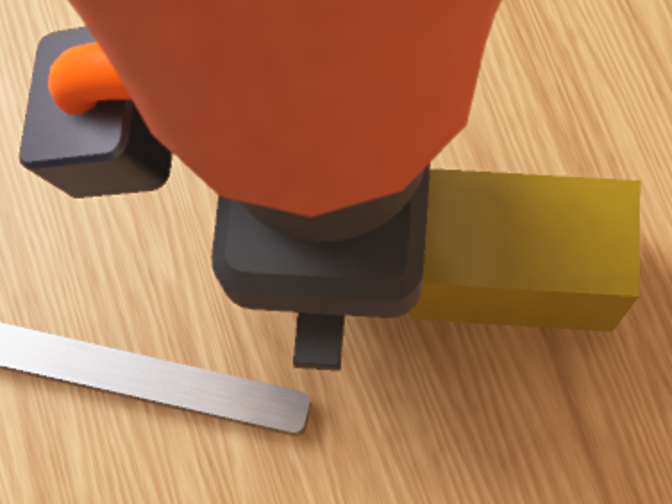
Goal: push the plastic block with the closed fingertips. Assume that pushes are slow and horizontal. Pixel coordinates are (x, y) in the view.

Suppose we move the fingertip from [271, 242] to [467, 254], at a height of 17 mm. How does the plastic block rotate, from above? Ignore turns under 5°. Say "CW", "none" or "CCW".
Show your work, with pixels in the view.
In the view, it goes mostly right.
The center of mass is at [520, 253]. Projected to the push's height, it's at [518, 257].
The push's line passes through the center of mass.
Pushing right, through the center of mass, slides it with almost no turn.
Answer: none
